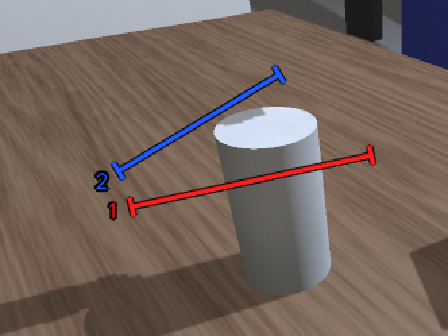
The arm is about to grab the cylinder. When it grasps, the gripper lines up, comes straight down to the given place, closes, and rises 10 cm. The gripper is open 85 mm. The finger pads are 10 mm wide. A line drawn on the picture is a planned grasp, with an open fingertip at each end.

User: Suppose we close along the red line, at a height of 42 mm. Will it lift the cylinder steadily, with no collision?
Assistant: Yes
